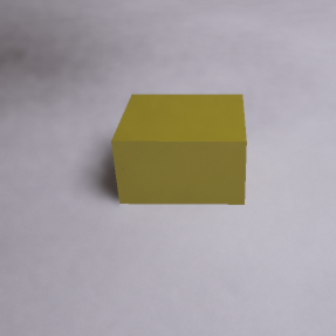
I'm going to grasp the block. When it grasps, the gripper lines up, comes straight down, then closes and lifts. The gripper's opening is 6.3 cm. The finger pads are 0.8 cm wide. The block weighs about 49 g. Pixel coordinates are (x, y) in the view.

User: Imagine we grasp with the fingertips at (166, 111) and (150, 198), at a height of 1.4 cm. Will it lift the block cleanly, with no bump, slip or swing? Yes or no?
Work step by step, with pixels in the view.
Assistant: Way in: clear.
The fingers overlap it by 1.5 cm from their tips.
Width at the pads: 3.8 cm
Once gripped, the pads press on it head-on.
Weight: about 49 g
Center of mass: (184, 145), 1.0 cm horizontally from the middle of where it's gripped
The pads can hold that.
Answer: Yes
